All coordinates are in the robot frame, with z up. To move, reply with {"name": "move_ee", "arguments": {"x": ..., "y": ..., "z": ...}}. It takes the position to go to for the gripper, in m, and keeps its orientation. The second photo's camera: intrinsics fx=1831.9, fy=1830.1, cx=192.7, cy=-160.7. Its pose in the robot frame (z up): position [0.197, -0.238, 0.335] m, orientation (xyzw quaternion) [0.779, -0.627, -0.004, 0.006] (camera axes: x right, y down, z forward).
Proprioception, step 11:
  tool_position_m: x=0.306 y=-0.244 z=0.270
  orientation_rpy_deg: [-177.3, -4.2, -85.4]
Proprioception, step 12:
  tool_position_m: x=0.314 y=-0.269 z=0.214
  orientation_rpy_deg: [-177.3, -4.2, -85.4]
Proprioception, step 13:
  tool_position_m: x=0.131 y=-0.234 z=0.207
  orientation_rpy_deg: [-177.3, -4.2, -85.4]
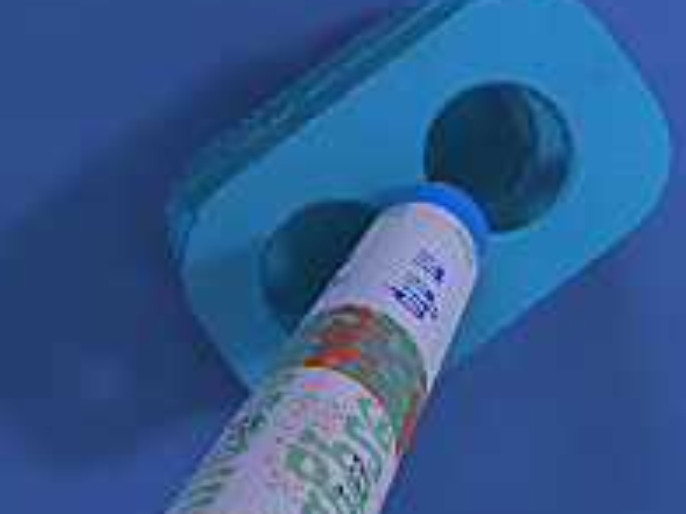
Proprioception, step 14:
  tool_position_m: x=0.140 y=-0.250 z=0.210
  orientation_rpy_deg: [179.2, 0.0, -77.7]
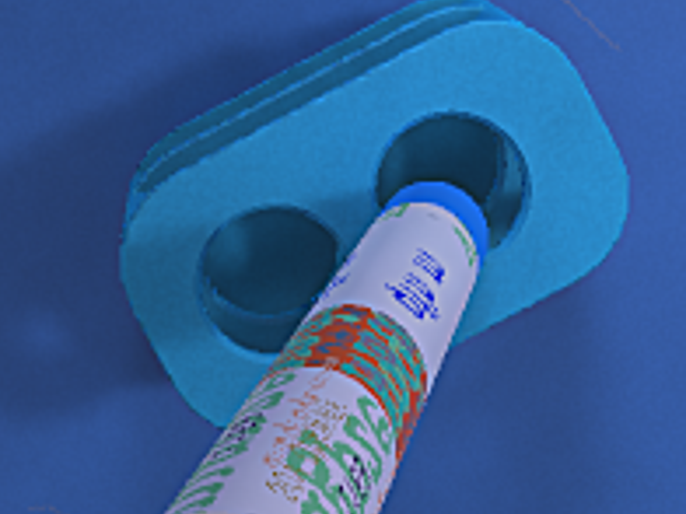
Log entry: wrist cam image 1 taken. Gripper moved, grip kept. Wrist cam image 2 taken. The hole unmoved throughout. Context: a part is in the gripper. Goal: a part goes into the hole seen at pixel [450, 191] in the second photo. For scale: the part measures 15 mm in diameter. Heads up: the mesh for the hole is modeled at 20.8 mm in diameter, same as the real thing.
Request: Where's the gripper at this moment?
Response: x=0.140 y=-0.250 z=0.210

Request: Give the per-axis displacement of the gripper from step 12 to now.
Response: x=-0.174 y=0.019 z=-0.004

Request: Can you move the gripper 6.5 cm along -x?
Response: {"name": "move_ee", "arguments": {"x": 0.075, "y": -0.250, "z": 0.210}}
